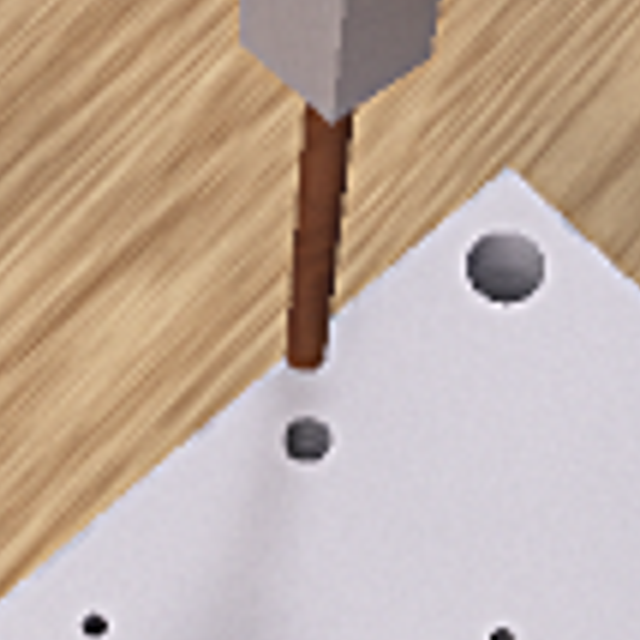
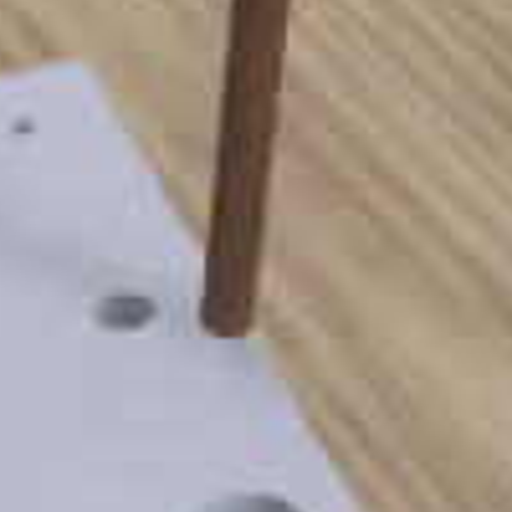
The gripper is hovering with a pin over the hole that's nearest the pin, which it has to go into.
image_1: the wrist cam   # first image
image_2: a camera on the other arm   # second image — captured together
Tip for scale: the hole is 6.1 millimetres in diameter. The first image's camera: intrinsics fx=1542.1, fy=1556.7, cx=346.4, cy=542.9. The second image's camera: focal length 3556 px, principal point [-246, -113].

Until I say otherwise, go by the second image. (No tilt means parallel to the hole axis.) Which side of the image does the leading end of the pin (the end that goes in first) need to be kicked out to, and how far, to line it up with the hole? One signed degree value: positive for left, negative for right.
-8°
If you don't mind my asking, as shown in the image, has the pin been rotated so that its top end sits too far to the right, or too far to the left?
Its top end sits 8° too far to the right.
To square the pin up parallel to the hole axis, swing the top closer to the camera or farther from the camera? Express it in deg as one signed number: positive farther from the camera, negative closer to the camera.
9
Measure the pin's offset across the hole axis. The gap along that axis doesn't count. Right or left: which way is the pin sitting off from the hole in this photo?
right
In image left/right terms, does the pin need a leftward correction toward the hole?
Yes
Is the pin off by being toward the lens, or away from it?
Toward the lens, 4.7 mm.
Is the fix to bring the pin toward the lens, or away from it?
Away from the lens, 4.7 mm.
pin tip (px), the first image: [305, 354]
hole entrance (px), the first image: [307, 440]
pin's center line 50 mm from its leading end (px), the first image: [334, 55]
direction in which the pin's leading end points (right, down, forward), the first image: [-0.08, 0.47, 0.88]
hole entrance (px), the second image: [123, 312]
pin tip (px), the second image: [226, 319]
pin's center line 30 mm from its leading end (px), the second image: [251, 85]
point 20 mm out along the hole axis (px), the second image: [105, 141]
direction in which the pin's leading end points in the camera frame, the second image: [0.01, 0.78, 0.63]
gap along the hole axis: 1.6 mm
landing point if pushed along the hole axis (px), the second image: [227, 333]
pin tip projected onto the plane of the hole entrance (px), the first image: [306, 360]
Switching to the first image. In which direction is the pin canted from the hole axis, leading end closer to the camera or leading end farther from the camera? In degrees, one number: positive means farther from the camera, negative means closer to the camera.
-11
